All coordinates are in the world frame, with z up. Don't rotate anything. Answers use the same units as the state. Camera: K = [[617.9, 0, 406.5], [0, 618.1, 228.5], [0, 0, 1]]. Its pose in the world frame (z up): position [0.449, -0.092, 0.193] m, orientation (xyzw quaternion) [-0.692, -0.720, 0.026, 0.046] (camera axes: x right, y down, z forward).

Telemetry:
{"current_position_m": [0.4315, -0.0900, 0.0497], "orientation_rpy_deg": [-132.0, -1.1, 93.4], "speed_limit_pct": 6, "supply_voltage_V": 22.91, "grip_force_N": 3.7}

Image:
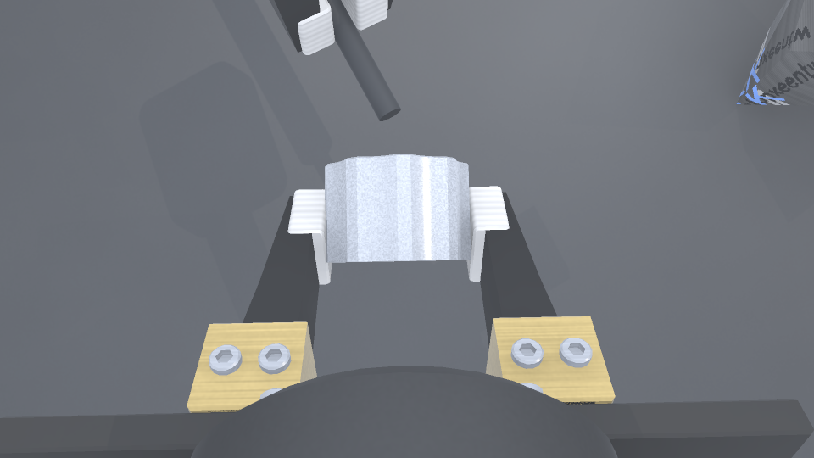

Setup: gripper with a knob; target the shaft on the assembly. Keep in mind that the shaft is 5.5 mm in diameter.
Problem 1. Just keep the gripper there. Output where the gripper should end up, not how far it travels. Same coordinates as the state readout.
[0.4315, -0.0900, 0.0497]
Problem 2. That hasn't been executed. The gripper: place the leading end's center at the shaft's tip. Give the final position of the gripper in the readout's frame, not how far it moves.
[0.4206, -0.0919, 0.0523]
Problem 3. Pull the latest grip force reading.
3.7 N
